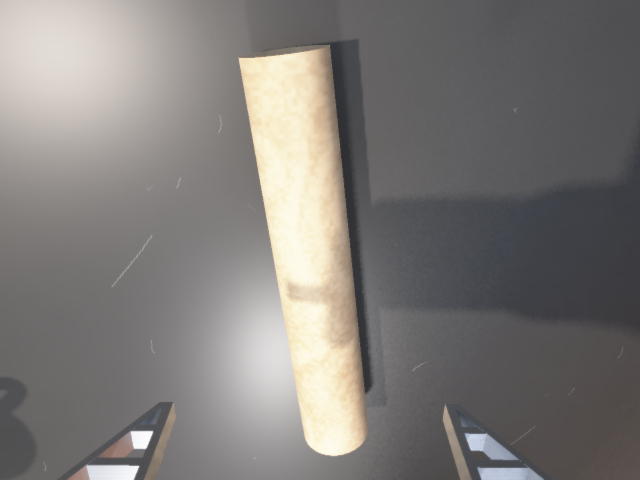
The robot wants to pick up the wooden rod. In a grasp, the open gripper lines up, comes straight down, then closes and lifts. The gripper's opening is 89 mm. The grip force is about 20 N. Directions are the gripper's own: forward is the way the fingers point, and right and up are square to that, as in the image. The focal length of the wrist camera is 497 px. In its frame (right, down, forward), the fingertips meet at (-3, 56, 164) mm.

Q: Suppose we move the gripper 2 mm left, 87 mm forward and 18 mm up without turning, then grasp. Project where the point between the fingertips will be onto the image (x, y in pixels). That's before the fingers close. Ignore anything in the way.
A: (307, 246)

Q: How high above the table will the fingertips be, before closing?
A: 20 mm

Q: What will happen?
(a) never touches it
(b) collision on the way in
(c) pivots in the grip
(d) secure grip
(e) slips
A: d
